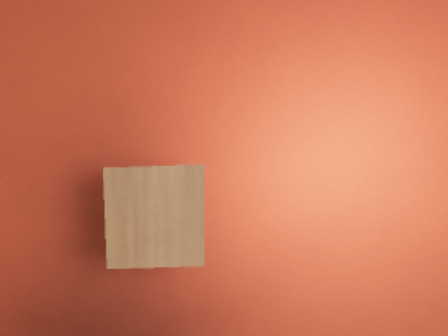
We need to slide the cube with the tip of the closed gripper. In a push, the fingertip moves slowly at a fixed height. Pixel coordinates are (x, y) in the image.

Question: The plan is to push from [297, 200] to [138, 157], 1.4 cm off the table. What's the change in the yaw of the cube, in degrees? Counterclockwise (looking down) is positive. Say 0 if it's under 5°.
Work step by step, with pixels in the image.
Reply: In the image, it goes mostly left.
The center of mass is at [152, 215].
The push's line passes above the center of mass.
Pushing left, above the center of mass, turns it counterclockwise.
Answer: 61
